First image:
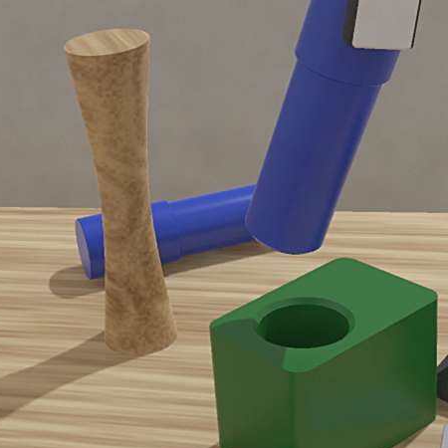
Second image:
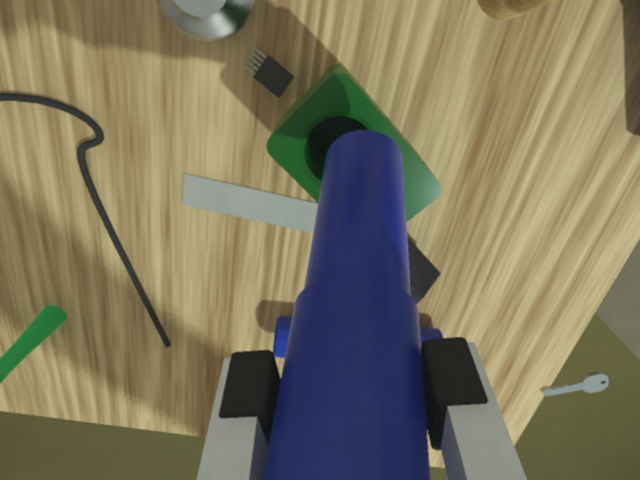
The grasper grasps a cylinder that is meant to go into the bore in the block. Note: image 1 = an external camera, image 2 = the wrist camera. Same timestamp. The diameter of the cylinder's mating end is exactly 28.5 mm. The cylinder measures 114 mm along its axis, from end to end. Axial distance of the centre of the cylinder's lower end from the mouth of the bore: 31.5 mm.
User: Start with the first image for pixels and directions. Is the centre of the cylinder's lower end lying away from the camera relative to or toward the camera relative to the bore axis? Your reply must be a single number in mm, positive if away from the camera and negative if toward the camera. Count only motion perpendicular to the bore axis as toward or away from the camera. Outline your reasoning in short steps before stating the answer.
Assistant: The first image: leading end at (282,234), bore at (303,321)
The second image: leading end at (363,160), bore at (339,153)
Let g be the gap along the axis, d the offset away from the first image's camera, and s the offset to the right in the first image
s ≈ -5.9 mm
In the first image it looks 31.2 mm out along the axis: 0.86 g + 0.51 d = 31.2
In the second image it looks 8.8 mm across the axis (right is positive): 0.99 d - 0.12 s = 8.8
Solving: g = 31.4 mm, d = 8.2 mm
So: 8.2

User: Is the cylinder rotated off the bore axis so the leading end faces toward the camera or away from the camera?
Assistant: away
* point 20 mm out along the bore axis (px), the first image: (301,273)
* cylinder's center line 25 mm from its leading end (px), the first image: (303,175)
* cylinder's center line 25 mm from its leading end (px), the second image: (361,204)
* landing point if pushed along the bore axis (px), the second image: (358,140)
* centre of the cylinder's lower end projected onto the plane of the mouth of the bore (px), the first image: (286,310)
